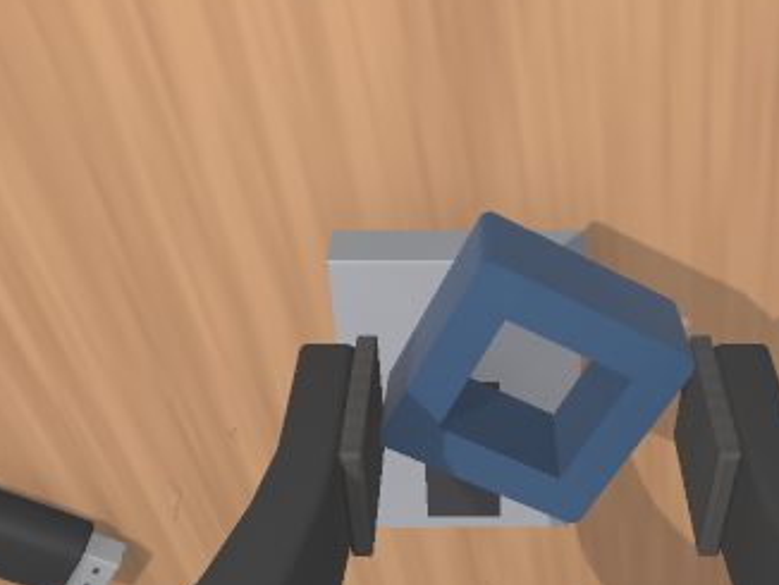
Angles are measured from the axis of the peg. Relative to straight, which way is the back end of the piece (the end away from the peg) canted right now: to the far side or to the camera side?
Camera side
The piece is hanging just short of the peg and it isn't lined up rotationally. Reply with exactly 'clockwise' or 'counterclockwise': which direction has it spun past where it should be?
clockwise
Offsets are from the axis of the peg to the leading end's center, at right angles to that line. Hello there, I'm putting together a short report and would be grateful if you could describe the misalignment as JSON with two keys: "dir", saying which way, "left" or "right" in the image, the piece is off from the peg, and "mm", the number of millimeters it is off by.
{"dir": "right", "mm": 9.8}
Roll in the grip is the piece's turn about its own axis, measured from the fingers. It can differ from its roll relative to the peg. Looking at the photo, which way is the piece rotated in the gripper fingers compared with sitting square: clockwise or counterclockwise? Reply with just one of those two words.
clockwise
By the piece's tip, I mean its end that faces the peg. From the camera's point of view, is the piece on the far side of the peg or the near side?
The near side
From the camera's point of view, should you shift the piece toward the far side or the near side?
The far side
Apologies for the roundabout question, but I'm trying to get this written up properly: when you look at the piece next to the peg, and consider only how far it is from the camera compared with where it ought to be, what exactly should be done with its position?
Move it farther from the camera
